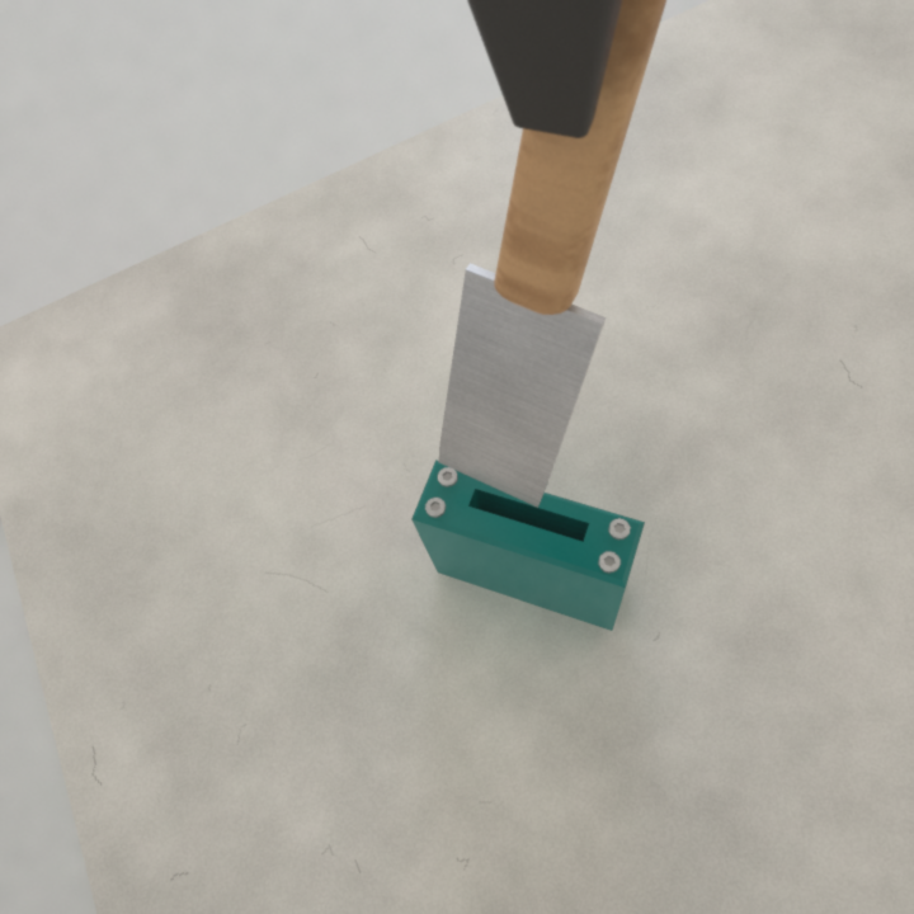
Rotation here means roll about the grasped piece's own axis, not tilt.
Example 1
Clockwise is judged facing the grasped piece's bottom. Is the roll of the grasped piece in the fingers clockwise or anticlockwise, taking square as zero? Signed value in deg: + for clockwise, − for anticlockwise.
-6.2

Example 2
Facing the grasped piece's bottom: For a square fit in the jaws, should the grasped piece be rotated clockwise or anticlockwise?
clockwise

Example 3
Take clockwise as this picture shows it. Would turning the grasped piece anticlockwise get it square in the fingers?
yes

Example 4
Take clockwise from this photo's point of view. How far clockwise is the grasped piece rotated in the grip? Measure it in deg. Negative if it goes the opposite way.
6.2
